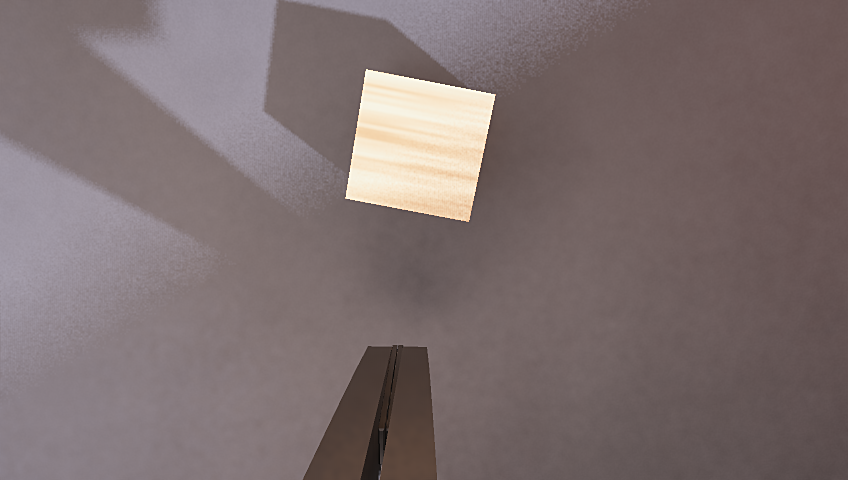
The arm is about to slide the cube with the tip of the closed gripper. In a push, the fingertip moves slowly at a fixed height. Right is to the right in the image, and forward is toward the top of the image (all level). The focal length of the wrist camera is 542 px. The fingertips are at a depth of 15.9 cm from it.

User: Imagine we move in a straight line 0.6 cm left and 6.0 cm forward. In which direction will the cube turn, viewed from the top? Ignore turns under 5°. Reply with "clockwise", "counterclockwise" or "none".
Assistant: clockwise

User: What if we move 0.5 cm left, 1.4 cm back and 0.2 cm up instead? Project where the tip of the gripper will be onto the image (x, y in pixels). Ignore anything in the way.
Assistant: (380, 403)
